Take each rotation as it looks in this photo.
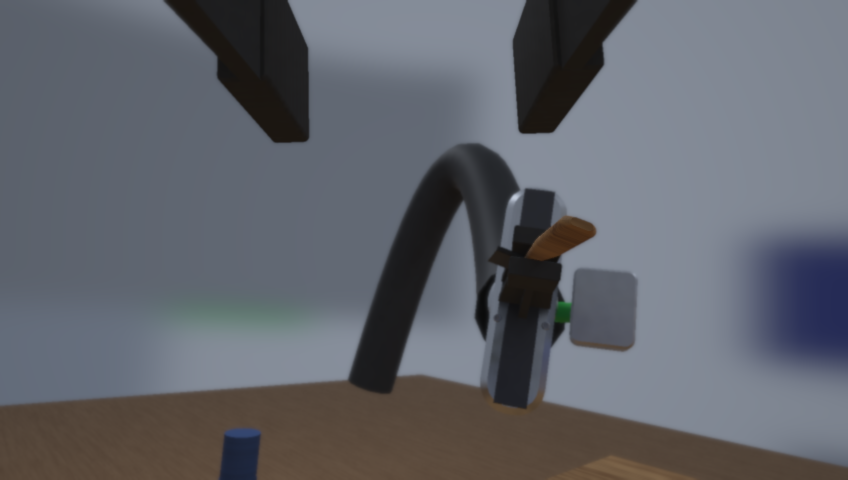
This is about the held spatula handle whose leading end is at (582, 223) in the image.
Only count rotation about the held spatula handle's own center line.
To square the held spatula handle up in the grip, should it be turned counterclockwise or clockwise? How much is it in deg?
11° counterclockwise

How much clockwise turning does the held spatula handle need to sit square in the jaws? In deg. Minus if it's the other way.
-11
